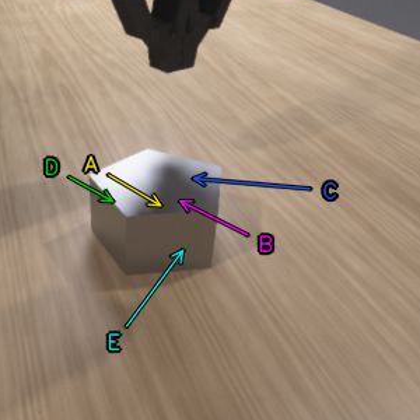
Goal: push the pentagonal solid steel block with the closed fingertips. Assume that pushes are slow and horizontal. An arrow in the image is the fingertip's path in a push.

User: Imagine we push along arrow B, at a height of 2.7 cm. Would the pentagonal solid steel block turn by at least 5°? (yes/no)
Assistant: no
